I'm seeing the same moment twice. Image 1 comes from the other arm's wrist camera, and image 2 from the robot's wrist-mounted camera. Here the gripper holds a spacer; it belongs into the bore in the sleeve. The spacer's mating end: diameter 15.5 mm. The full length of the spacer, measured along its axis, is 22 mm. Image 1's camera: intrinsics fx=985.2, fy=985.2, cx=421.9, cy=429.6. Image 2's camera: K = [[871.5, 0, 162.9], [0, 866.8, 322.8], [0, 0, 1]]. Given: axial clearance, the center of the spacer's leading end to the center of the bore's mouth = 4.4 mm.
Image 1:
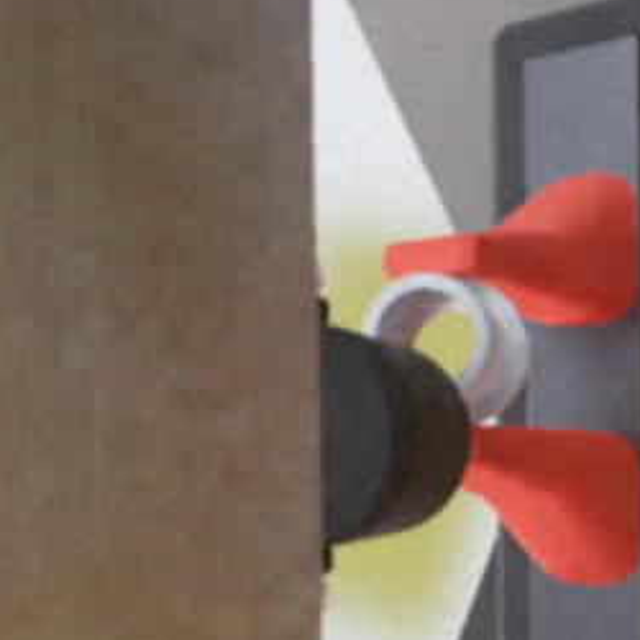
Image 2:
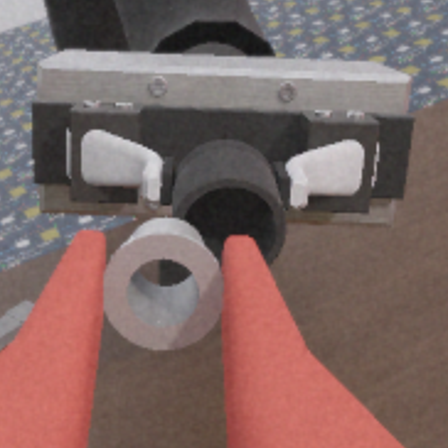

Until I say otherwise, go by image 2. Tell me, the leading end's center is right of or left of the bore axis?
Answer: Left
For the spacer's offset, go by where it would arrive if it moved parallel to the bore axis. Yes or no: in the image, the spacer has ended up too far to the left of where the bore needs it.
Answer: Yes
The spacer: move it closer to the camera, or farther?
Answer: Closer
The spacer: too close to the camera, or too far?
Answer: Too far
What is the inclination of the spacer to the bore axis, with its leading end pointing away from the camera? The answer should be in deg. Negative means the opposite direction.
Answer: +8.2
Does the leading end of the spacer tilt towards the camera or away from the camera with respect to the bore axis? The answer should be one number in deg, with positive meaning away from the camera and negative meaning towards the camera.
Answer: +8.2
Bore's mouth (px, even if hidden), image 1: (381, 438)
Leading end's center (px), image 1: (423, 338)
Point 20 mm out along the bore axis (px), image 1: (437, 441)
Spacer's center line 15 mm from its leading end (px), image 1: (446, 349)
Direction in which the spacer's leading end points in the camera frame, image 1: [-0.21, -0.01, -0.98]
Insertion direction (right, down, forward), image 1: [-0.34, -0.02, -0.94]
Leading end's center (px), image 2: (166, 256)
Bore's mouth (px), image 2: (229, 231)
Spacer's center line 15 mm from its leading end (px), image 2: (164, 280)
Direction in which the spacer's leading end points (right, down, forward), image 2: [0.03, -0.36, 0.93]
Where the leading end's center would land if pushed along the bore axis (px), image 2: (166, 247)
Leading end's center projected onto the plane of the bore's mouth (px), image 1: (410, 333)
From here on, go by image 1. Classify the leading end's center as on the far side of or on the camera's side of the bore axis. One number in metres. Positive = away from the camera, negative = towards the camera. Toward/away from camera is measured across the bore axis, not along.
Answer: -0.0013
